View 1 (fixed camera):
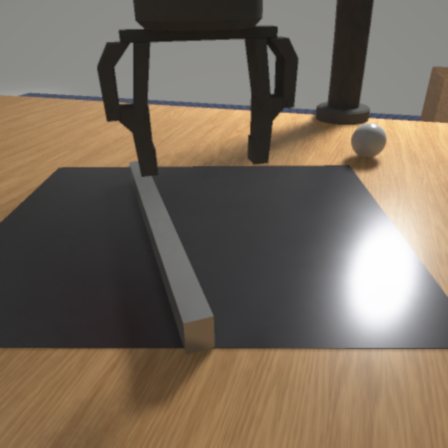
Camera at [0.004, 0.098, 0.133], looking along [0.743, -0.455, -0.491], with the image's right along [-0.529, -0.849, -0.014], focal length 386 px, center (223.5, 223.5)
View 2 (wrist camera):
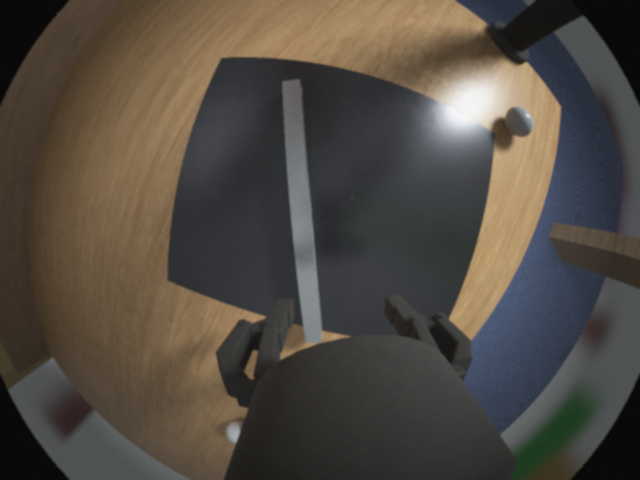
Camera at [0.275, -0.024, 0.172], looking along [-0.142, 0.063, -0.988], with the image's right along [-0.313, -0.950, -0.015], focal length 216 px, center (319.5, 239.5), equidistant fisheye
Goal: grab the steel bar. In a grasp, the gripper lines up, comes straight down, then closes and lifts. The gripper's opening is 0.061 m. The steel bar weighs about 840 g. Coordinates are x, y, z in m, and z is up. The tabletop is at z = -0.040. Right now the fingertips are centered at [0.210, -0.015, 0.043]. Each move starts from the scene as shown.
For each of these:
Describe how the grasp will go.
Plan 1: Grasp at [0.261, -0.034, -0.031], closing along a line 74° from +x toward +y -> A finger hits the steel bar on the way in.
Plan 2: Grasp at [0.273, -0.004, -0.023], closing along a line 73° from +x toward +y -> It's held firmly, and lifts cleanly.
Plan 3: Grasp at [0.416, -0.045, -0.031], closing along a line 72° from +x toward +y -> The fingers miss it, and close on air.
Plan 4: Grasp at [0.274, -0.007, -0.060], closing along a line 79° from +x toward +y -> A finger hits the table on the way in.
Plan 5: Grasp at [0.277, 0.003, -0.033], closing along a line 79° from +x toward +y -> It's held firmly, and lifts cleanly.
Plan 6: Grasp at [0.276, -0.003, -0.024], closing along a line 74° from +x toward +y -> It's held firmly, and lifts cleanly.
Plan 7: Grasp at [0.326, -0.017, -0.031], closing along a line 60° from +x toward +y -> It swings in the fingers, since they grip too far from its center of mass.
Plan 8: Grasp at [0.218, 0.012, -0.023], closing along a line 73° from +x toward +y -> It swings in the fingers, since they grip too far from its center of mass.
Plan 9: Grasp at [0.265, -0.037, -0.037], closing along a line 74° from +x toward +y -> A finger hits the steel bar on the way in.
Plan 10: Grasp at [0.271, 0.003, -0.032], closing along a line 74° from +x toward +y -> It's held firmly, and lifts cleanly.
